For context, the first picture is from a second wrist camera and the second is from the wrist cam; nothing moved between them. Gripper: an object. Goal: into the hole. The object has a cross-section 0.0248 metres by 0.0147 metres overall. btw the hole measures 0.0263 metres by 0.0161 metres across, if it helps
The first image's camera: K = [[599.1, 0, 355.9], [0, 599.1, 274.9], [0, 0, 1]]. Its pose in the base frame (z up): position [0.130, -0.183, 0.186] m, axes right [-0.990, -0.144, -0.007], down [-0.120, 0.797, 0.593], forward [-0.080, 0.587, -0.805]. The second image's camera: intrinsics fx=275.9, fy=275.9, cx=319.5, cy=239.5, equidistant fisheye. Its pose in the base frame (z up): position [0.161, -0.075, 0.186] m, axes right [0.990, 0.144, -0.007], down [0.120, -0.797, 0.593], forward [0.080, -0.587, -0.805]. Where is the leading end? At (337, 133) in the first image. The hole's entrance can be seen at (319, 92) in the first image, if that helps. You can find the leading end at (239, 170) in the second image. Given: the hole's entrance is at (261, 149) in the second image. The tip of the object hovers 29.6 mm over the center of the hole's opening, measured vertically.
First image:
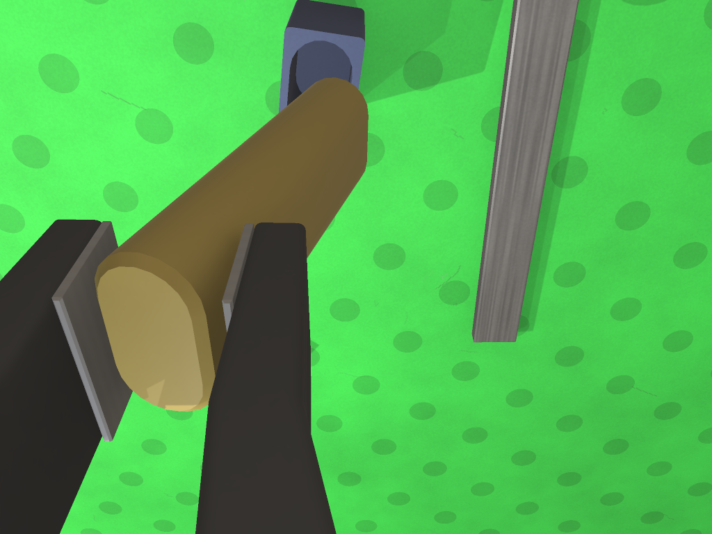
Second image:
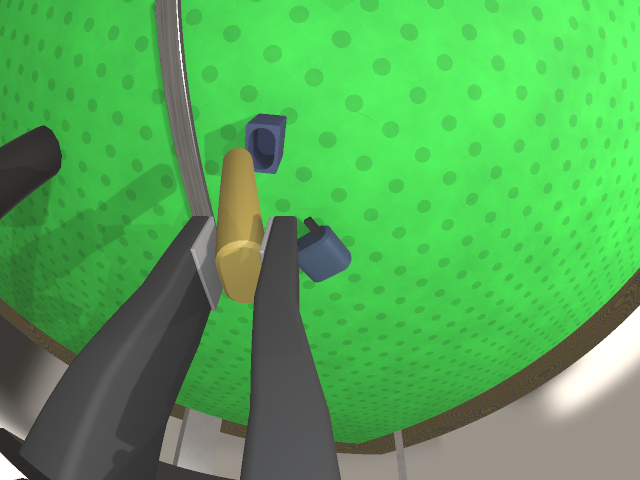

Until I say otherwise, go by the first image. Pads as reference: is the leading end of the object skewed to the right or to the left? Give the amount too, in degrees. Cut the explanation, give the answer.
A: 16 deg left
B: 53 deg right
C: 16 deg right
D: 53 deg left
C
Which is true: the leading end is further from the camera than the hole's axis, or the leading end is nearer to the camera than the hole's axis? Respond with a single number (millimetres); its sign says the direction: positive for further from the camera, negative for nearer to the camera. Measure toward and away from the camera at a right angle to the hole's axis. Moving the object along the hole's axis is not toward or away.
-2.1
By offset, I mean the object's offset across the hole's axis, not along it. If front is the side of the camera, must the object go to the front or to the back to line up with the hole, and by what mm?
To the back, 2.1 mm.
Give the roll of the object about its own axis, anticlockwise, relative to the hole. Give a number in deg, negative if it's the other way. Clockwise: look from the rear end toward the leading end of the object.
7
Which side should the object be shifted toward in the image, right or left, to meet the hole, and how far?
Left, 5.5 mm
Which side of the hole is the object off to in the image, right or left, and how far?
Right, 5.5 mm
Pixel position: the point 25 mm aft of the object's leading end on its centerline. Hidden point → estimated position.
(296, 179)
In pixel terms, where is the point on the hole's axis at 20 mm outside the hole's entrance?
(314, 121)
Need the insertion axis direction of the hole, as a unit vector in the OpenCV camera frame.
[0.01, -0.59, 0.81]
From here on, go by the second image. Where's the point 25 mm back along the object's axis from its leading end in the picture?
(239, 193)
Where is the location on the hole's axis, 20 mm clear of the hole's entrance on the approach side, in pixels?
(253, 160)
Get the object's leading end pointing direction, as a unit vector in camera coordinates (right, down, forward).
[-0.26, -0.61, 0.75]
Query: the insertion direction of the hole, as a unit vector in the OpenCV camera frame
[0.01, -0.59, 0.81]
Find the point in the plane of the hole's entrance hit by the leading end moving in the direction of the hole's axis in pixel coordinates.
(252, 151)
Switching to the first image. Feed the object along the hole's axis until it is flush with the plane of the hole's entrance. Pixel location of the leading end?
(340, 87)
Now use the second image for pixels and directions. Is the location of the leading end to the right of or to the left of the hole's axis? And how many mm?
Left, 5.7 mm
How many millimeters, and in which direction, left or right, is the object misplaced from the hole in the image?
5.7 mm, left
